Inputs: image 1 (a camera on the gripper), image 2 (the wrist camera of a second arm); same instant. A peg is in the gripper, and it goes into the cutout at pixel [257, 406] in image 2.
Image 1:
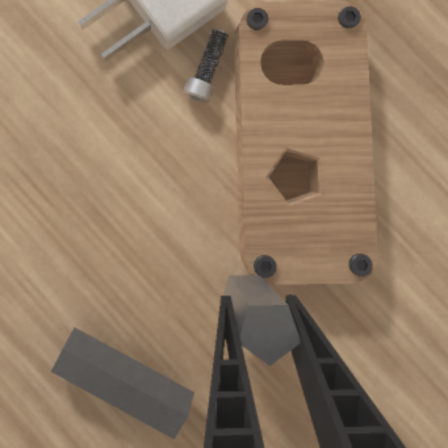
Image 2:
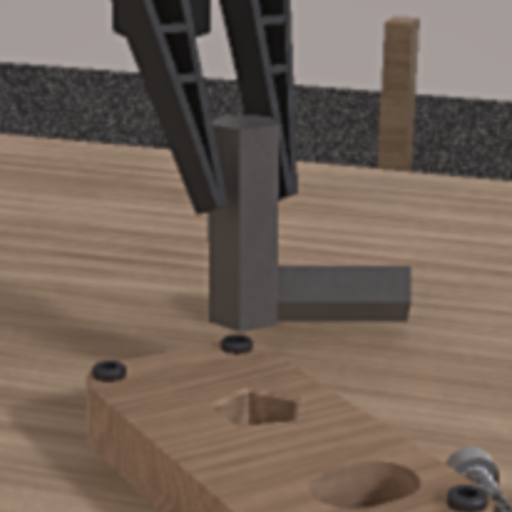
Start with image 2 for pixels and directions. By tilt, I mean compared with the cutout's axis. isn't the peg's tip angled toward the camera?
yes

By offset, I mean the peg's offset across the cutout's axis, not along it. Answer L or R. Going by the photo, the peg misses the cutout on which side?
L

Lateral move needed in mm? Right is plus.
2.7 mm

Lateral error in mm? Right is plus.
-2.7 mm

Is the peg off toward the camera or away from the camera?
away from the camera

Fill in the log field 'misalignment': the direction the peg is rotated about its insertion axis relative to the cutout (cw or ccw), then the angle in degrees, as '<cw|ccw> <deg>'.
ccw 18

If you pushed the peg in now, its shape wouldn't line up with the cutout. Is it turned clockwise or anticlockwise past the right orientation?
It's turned anticlockwise past it.

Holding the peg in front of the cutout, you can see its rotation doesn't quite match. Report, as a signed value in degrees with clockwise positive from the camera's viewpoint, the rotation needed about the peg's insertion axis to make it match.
+18 degrees
